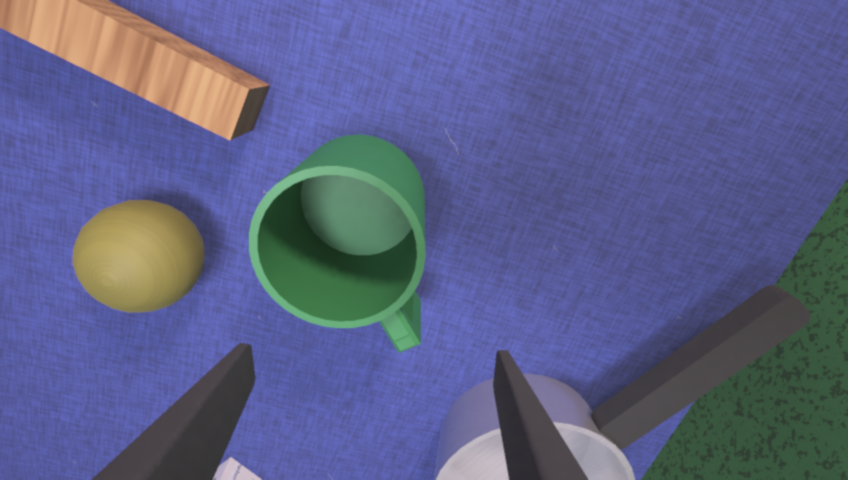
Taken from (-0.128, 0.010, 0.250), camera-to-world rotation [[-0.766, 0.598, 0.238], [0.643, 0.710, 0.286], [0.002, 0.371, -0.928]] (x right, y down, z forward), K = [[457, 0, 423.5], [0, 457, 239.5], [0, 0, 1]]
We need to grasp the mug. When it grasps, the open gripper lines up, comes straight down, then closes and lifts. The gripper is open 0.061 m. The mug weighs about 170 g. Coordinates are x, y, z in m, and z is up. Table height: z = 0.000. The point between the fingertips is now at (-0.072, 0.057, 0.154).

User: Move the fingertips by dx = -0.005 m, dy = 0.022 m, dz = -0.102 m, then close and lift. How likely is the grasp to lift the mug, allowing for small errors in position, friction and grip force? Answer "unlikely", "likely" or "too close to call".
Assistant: likely

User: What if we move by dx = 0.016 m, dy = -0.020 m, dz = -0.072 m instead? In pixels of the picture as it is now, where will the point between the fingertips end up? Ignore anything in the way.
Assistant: (327, 240)

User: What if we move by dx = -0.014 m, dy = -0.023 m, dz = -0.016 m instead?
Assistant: (360, 243)

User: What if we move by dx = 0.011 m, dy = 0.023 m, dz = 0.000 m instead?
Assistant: (400, 438)

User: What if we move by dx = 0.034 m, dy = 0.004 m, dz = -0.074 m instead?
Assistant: (340, 304)
